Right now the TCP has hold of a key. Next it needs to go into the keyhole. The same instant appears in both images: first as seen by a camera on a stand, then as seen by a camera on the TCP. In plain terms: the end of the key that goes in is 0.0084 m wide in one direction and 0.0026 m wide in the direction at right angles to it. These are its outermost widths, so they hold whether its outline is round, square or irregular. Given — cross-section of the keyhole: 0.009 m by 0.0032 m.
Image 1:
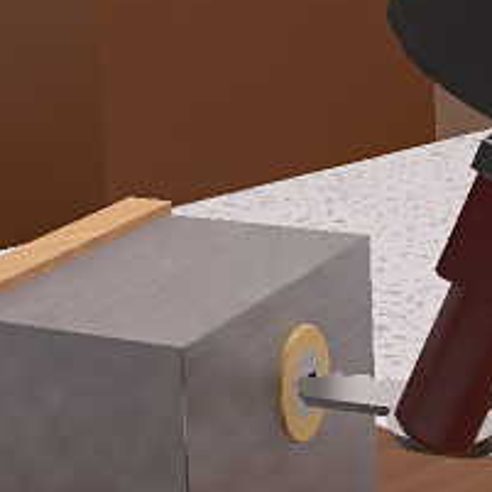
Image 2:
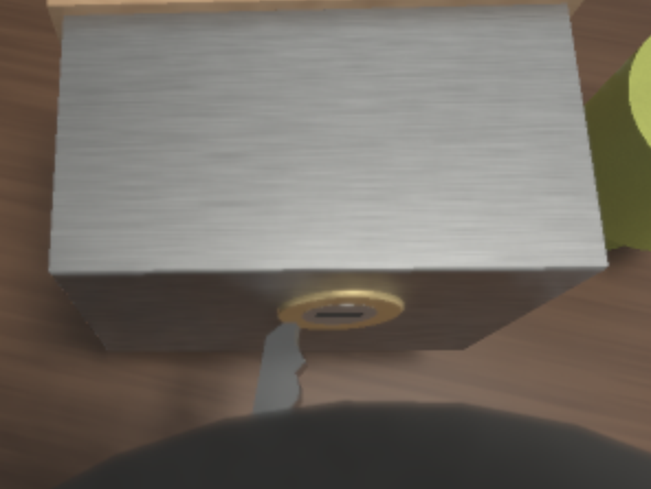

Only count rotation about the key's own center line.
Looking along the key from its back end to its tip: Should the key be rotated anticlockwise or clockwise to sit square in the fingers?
clockwise
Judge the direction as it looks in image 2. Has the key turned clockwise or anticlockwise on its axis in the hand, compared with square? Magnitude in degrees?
anticlockwise, 23.4°
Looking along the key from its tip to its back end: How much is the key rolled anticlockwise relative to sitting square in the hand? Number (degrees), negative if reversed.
-23.4
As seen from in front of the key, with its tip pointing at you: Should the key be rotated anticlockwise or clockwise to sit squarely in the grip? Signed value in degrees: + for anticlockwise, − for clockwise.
23.4
